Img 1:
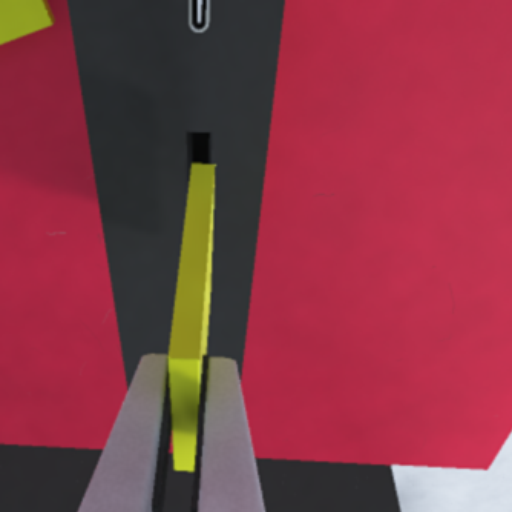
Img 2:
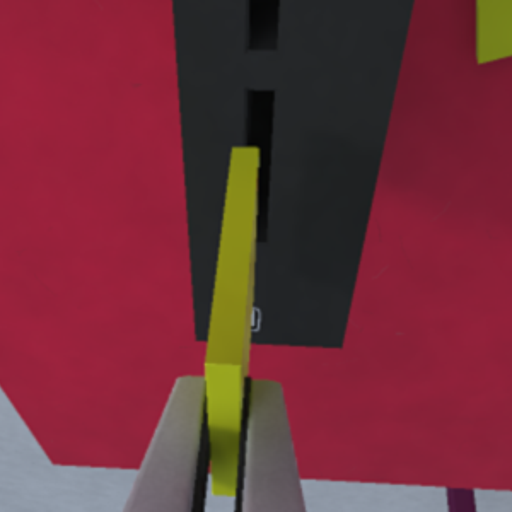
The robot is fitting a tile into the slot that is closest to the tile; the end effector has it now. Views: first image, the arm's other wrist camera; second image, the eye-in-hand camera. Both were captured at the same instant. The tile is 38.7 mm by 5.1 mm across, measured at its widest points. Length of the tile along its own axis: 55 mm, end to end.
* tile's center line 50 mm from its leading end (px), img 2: (226, 415)
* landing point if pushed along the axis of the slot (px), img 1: (205, 194)
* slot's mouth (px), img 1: (197, 202)
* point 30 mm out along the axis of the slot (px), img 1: (189, 280)
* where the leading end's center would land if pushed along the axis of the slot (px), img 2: (248, 185)
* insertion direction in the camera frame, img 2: [0.08, -0.79, 0.60]
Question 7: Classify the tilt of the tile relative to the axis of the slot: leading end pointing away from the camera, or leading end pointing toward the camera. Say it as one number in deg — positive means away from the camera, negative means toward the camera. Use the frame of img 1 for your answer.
0
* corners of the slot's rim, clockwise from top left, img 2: (247, 91), (274, 92), (266, 244), (244, 243)
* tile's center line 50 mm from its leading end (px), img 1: (186, 401)
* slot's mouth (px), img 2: (258, 176)
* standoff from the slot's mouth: 16 mm
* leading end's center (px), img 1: (202, 233)
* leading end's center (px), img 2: (244, 228)
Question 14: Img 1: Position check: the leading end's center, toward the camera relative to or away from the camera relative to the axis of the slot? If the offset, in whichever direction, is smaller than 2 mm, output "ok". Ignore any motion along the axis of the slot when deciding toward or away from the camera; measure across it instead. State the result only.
toward
